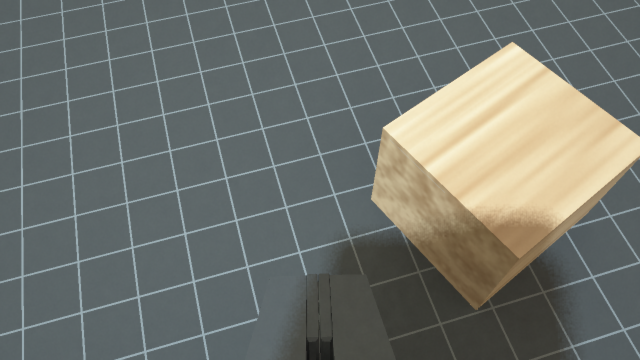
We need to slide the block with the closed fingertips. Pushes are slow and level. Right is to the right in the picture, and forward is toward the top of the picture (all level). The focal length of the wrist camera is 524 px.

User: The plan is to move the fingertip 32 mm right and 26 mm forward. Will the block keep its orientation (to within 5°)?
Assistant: Yes

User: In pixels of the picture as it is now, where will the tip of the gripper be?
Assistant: (461, 196)

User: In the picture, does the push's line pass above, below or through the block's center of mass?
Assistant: Through it
